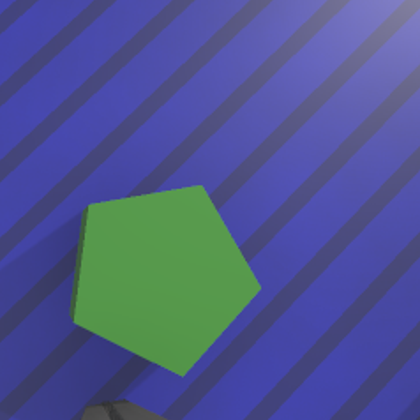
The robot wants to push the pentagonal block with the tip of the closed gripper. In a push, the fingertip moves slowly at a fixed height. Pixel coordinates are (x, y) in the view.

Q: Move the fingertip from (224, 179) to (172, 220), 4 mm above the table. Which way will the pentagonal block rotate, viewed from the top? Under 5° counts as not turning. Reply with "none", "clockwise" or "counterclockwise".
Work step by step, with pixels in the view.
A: In the view, it goes mostly left.
The center of mass is at (153, 272).
The push's line passes above the center of mass.
Pushing left, above the center of mass, turns it counterclockwise.
Answer: counterclockwise
